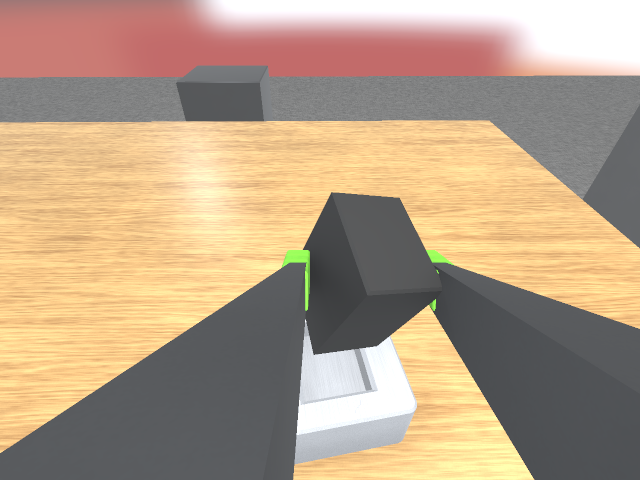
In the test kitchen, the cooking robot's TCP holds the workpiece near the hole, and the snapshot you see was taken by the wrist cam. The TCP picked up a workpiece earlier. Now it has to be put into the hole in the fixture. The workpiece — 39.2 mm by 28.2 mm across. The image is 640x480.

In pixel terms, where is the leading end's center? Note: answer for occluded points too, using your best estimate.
(333, 305)
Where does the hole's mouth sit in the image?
(329, 351)
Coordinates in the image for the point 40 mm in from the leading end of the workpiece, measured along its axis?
(375, 252)
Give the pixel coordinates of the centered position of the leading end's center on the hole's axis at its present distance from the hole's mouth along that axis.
(331, 305)
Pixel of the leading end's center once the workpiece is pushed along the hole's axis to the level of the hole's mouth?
(331, 352)
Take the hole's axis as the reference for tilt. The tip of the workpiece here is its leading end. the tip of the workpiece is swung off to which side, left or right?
left
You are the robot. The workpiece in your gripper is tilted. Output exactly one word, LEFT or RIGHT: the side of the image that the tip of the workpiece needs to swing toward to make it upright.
RIGHT
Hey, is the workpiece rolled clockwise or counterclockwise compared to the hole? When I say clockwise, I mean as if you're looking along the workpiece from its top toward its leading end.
counterclockwise
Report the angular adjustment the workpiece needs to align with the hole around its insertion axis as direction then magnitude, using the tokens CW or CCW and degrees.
CW 6
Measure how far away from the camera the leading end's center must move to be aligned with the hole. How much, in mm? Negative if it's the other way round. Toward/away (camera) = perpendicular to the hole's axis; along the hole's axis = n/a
0.4
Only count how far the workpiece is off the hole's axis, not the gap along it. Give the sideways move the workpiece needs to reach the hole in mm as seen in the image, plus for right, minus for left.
-0.8 mm
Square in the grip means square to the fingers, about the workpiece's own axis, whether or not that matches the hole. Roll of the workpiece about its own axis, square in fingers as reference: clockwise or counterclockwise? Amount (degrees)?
counterclockwise, 14 deg
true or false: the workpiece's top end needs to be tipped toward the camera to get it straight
false
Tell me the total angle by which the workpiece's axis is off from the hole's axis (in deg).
22 deg
